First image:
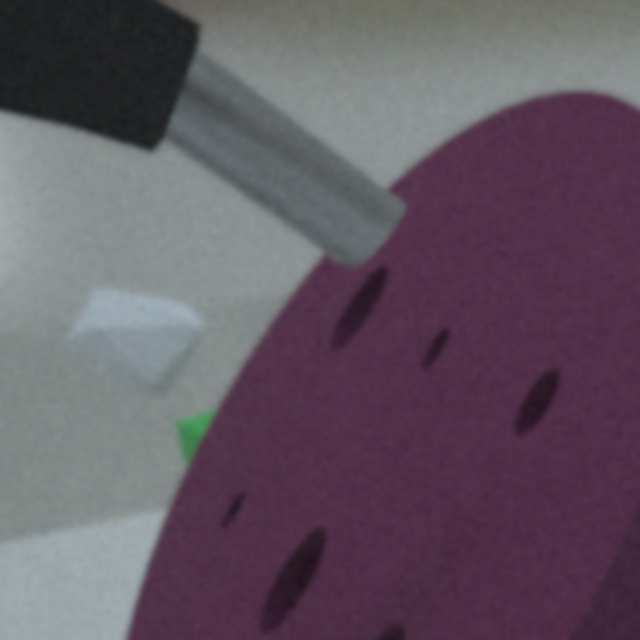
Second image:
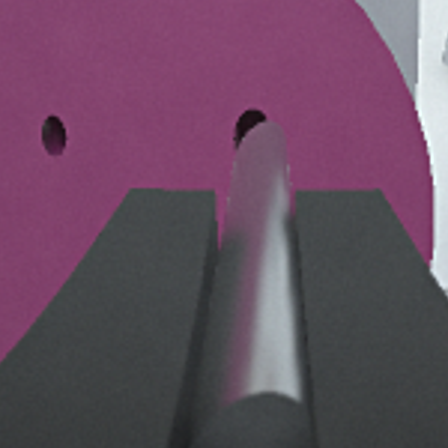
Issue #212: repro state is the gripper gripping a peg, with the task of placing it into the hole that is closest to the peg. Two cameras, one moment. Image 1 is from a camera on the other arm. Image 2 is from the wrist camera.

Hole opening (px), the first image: (536, 402)
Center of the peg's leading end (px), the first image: (376, 236)
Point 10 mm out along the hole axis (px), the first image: (474, 364)
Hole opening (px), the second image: (252, 139)
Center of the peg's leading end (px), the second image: (259, 159)
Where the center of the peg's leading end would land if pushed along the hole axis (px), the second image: (259, 100)
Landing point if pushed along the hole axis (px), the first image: (567, 360)

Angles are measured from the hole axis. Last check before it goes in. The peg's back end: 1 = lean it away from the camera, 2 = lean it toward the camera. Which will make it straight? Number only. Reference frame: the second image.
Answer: 1

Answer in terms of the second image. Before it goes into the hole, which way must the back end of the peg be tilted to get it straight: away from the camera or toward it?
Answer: The back end must be tilted 3° away from the camera.

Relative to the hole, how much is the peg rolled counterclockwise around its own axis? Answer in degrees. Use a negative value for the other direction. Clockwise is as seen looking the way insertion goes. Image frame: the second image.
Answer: -21

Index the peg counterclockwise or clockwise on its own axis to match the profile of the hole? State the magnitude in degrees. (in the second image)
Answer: 21° counterclockwise

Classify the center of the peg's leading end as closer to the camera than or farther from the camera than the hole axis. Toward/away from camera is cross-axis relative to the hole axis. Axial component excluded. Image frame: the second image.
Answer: Closer

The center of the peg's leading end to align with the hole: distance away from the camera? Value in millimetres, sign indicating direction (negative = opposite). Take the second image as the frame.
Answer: 6.4

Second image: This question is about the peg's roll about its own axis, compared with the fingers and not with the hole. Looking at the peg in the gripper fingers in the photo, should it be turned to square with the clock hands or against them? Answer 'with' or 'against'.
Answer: against

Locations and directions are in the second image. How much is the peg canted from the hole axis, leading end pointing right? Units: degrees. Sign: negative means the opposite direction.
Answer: 1

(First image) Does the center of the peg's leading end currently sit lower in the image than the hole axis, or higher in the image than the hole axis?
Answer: Higher

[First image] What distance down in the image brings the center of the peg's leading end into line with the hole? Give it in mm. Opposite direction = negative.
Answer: 6.4

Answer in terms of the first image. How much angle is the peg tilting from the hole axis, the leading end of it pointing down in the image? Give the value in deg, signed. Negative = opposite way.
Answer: 3

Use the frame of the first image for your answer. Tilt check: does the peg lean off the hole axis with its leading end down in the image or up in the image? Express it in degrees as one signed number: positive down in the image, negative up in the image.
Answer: 3
